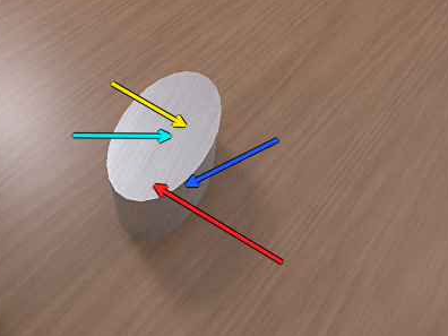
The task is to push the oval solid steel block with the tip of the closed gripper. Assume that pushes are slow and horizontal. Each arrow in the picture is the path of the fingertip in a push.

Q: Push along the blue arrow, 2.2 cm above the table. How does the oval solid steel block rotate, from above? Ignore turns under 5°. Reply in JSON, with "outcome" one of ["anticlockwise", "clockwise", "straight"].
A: {"outcome": "clockwise"}
